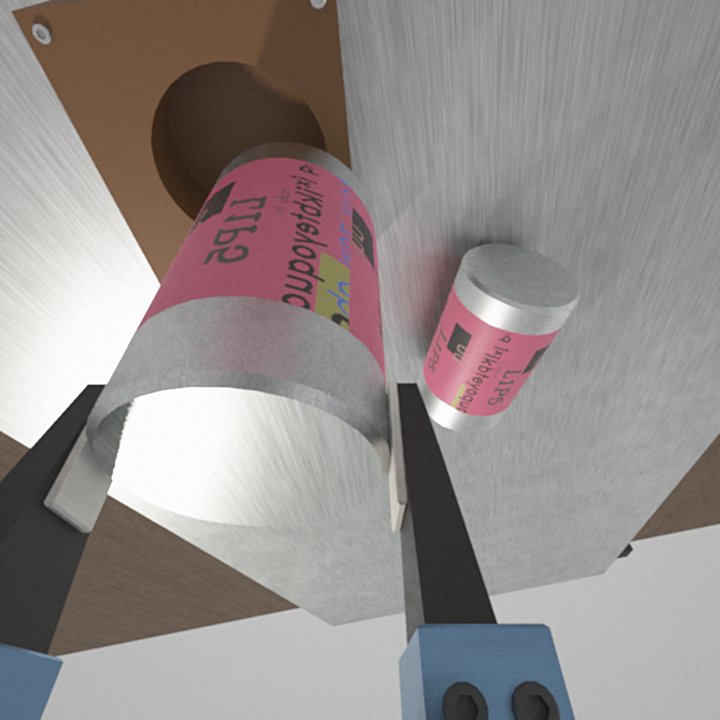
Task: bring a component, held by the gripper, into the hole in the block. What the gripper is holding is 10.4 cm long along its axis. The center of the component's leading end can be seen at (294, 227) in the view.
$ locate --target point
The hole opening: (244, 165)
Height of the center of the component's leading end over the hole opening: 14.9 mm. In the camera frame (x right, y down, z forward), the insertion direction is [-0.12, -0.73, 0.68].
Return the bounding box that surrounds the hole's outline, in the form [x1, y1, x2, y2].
[151, 61, 328, 242]
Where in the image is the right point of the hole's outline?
(327, 180)
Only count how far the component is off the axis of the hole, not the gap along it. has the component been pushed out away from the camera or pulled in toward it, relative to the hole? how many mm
pushed out away from the camera, 14 mm
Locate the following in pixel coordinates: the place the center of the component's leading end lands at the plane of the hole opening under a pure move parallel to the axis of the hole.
(294, 209)
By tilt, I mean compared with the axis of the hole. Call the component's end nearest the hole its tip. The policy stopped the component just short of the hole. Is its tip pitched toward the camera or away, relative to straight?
Its tip is pitched toward the camera.
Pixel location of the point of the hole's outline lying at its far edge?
(243, 241)
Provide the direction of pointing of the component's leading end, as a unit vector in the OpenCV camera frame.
[0.00, -0.74, 0.68]
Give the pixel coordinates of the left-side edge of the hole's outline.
(152, 150)
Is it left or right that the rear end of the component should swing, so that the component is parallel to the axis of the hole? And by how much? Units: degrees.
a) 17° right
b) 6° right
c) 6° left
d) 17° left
b
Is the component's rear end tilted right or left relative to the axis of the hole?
left
